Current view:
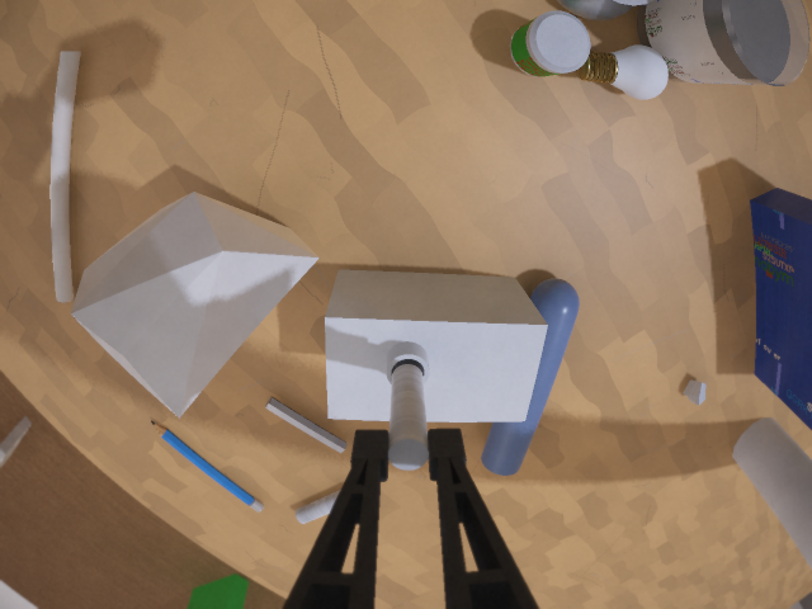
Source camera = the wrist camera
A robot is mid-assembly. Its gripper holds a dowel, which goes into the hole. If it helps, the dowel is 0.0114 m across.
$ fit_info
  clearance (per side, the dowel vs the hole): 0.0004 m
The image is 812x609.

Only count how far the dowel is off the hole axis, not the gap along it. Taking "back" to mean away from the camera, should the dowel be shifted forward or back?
forward
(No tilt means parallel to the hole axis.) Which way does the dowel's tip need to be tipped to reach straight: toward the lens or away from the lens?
Toward the lens, by 5°.
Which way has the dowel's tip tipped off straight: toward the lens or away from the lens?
Away from the lens, by 5°.
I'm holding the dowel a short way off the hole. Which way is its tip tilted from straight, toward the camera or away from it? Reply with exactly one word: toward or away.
away
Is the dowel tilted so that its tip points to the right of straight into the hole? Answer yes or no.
yes
